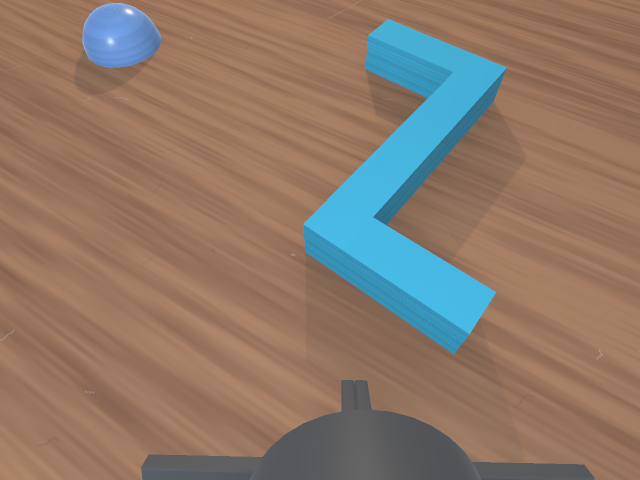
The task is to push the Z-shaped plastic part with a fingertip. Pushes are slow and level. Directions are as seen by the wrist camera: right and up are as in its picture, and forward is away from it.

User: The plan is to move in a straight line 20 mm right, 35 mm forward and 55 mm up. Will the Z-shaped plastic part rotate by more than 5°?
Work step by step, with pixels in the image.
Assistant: The push goes from [353, 394] to [389, 253].
In the image, it goes mostly up.
The center of mass is at [414, 152]. Projected to the push's height, it's at [412, 159].
The push's line passes through the center of mass.
Pushing up, through the center of mass, slides it with almost no turn.
Answer: No
